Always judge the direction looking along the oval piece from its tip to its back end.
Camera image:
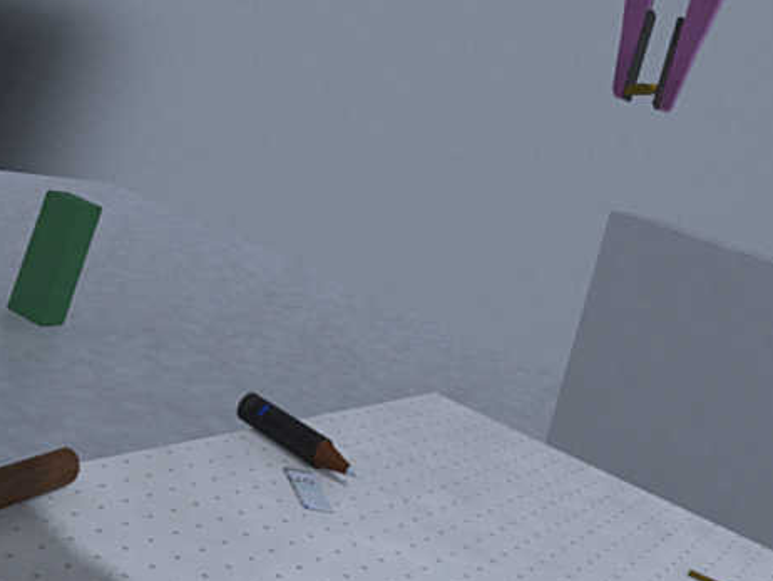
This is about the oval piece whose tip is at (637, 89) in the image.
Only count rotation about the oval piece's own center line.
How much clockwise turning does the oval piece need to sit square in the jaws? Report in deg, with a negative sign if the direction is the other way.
26.6
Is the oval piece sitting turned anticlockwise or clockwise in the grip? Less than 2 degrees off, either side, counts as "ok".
anticlockwise
